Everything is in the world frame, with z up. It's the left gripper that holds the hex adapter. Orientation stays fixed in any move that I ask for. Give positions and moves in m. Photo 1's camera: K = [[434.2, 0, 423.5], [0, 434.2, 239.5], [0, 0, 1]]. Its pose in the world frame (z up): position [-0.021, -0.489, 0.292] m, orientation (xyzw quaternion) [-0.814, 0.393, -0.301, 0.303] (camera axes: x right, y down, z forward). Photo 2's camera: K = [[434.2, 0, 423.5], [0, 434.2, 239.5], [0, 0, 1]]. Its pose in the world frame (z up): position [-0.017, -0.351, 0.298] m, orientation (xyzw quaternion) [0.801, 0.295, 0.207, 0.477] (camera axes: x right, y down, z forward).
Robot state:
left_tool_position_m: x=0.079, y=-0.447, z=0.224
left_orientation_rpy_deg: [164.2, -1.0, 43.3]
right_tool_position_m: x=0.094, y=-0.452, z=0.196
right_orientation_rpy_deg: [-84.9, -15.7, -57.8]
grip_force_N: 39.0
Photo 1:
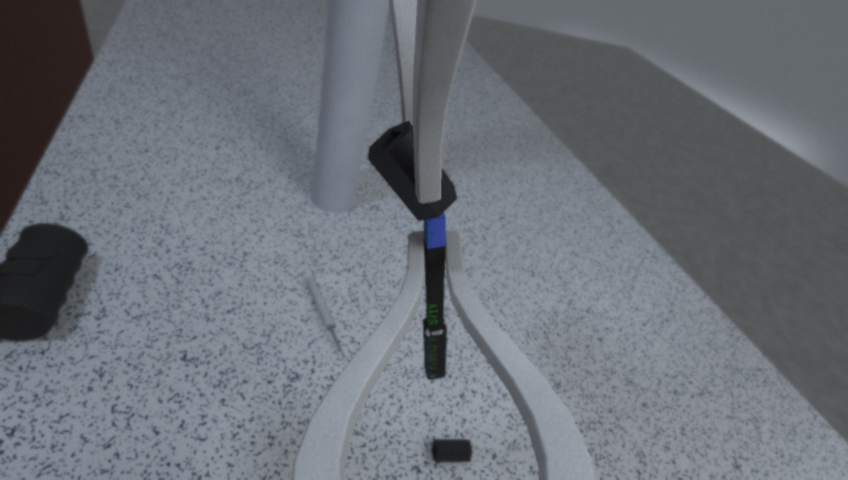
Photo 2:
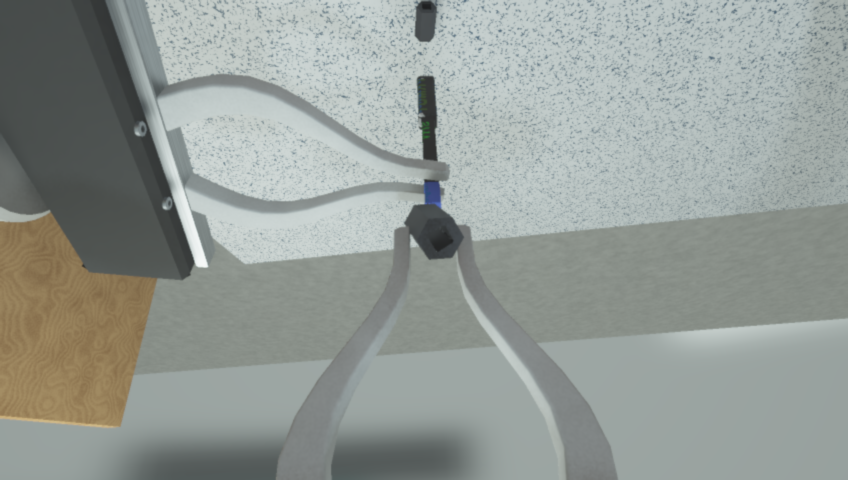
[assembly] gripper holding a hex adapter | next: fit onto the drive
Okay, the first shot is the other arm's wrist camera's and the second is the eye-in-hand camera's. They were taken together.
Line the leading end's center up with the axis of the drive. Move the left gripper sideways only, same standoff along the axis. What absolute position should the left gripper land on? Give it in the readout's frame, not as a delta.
x=0.082, y=-0.445, z=0.224
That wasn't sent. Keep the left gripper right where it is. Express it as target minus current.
x=0.000, y=0.000, z=0.000
